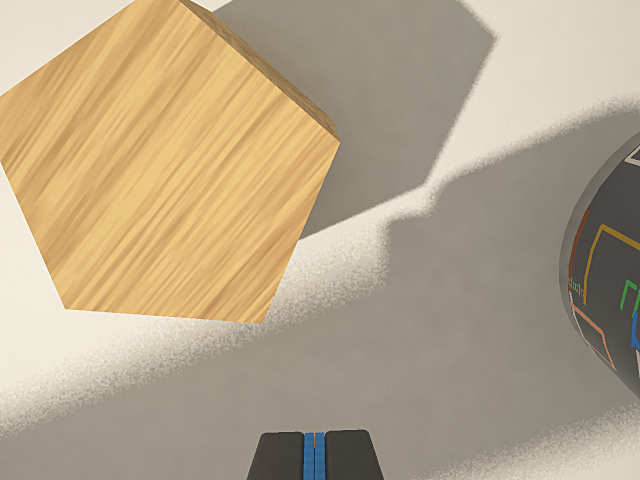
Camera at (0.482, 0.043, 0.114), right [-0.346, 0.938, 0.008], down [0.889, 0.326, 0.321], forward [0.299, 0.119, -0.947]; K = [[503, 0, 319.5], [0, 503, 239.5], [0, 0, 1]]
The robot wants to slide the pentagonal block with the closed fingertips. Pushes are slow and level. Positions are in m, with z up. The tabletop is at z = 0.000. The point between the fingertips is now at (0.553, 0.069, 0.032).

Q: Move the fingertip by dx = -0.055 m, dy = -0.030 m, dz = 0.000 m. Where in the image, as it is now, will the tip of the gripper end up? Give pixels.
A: (255, 157)

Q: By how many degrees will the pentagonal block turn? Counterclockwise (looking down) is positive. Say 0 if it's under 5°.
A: 29
